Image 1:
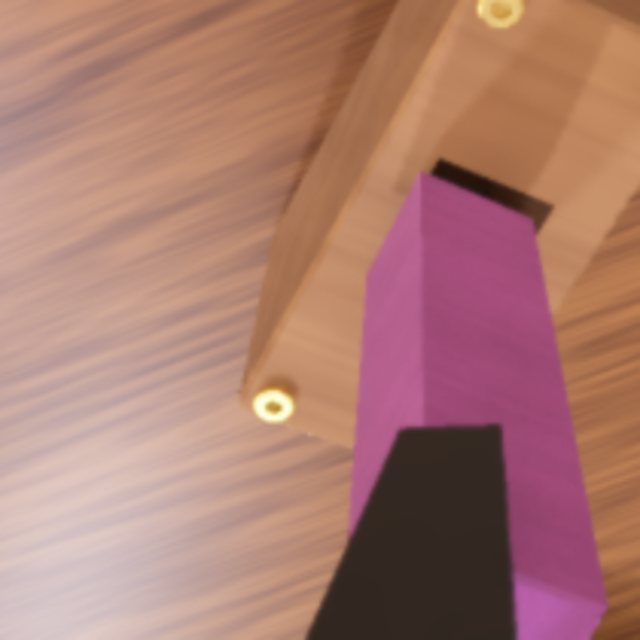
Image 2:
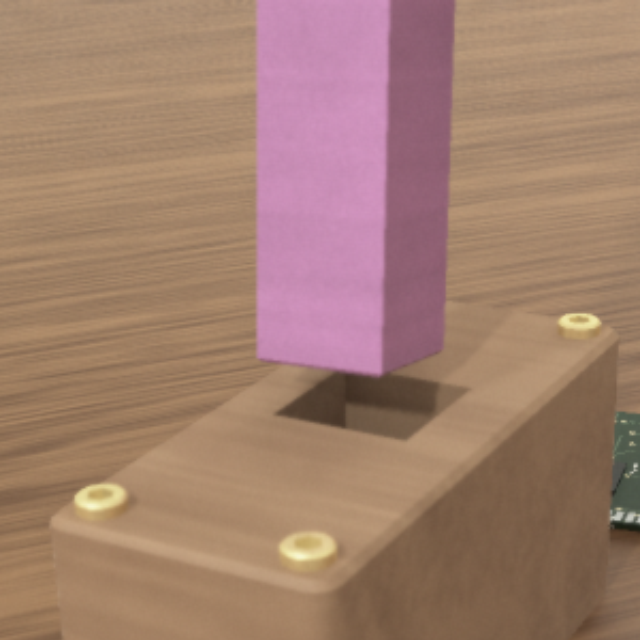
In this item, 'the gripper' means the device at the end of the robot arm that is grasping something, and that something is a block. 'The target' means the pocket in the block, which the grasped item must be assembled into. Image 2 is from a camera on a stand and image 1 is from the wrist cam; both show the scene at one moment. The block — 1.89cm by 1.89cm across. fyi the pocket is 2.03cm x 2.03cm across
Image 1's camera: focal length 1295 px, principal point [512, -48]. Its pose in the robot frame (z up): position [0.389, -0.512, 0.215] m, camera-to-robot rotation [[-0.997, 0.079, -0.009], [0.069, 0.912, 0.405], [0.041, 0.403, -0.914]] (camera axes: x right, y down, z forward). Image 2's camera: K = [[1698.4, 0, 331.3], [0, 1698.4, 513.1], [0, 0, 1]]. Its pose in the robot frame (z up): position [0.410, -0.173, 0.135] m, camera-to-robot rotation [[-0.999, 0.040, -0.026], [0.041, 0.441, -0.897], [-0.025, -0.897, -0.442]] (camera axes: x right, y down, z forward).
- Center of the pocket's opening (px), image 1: [468, 230]
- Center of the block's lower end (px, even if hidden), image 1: [449, 245]
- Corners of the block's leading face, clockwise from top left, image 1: [422, 173], [527, 219], [475, 314], [371, 271]
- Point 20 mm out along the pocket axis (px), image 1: [469, 314]
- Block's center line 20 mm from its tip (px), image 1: [453, 313]
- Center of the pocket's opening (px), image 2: [373, 401]
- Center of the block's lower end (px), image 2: [351, 357]
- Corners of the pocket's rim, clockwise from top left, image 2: [272, 414], [344, 365], [471, 388], [405, 441]
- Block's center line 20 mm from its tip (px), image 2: [354, 210]
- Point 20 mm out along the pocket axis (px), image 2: [371, 261]
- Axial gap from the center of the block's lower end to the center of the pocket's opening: 6 mm
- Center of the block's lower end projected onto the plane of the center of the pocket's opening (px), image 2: [352, 396]
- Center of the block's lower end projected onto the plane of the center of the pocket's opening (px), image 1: [449, 222]

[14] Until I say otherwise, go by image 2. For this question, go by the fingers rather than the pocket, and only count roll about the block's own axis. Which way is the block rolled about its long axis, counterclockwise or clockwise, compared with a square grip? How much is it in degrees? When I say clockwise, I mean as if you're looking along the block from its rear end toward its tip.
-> 31.6 degrees clockwise

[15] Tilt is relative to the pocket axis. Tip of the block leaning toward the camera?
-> Yes

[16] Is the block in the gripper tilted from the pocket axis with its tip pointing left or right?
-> Left

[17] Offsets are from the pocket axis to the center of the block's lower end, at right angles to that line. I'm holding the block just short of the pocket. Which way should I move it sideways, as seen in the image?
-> Right.

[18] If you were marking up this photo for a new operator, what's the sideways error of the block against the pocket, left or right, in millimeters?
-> Left, 3 mm
